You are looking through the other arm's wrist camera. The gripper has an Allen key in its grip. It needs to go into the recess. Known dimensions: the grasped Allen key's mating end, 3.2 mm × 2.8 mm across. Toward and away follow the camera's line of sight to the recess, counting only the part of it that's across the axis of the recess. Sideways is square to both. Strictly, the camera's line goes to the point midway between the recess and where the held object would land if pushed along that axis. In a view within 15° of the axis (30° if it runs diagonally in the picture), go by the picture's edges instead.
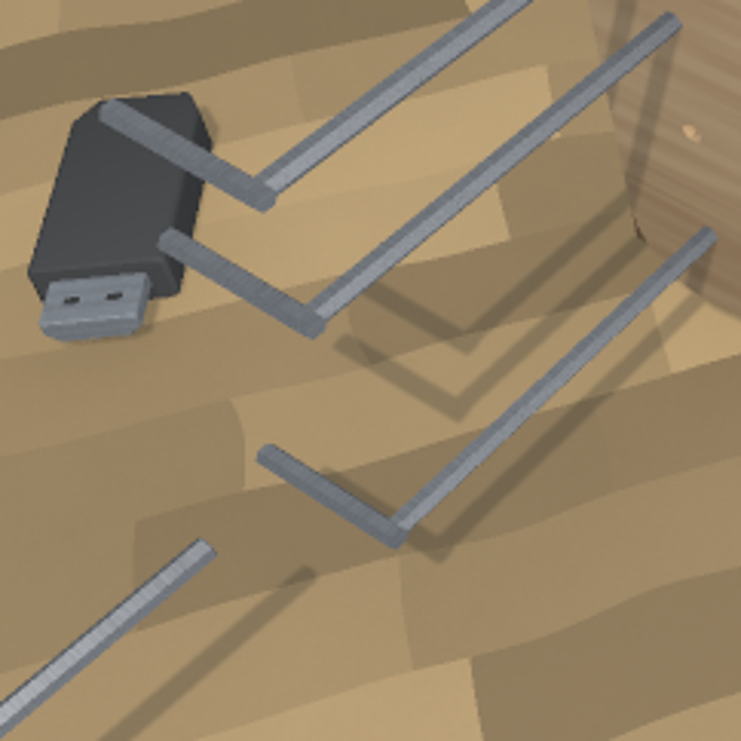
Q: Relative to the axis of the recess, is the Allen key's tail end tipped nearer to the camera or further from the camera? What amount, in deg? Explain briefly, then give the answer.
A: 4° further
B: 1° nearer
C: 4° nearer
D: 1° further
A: If it were straight, the Allen key would be seen about 77° from end-on
It's seen about 81° from end-on
Its tail end leans 81 - 77 = 4° further from the camera, so its leading end points nearer to the camera
=> A
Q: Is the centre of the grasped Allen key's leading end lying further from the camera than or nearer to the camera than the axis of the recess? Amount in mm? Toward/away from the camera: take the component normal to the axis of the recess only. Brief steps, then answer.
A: Leading end at (208, 545), recess at (692, 133)
Gap along the axis ≈ 81.0 mm
Pushed straight in, it lands at (664, 147)
Its miss has a component of 30.1 px further from the camera
Scale that way ≈ 3.45 px/mm
Offset = 30.1 / 3.45 = 8.7 mm
=> 8.7 mm further
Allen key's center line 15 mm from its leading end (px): (98, 638)
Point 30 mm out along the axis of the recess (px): (541, 265)
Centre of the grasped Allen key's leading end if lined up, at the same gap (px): (230, 540)
